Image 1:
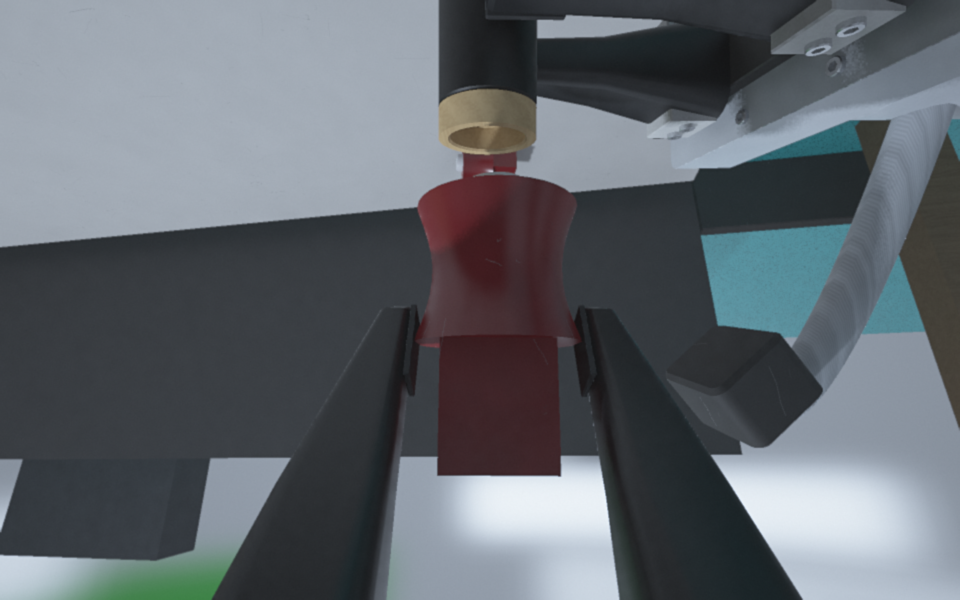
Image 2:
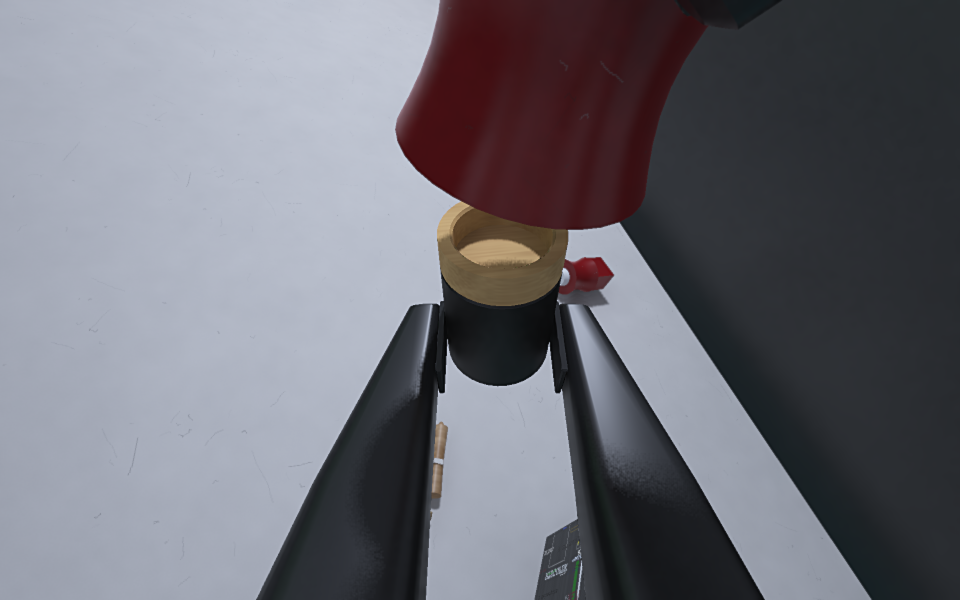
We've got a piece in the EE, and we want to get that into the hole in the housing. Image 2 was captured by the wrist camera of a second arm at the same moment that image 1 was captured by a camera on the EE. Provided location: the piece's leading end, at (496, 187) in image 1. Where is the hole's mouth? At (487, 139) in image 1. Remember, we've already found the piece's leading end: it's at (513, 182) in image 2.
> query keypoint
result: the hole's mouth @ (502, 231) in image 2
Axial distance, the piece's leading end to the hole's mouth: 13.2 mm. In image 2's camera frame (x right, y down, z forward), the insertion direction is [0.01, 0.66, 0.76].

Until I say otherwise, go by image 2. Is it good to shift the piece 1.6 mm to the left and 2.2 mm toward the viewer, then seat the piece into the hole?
No. That move goes the wrong way. Swing the piece's back end 13° to the left and 2° toward the viewer, pivoting on its tip. Move the piece 1.6 mm to the left and 2.2 mm away from the viewer. Then slide it straight in.
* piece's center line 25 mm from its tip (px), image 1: (496, 276)
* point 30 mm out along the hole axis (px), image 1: (487, 249)
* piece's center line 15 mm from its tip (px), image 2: (539, 98)
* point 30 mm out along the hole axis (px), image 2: (508, 78)
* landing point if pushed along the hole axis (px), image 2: (510, 238)
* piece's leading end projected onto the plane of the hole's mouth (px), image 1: (496, 138)
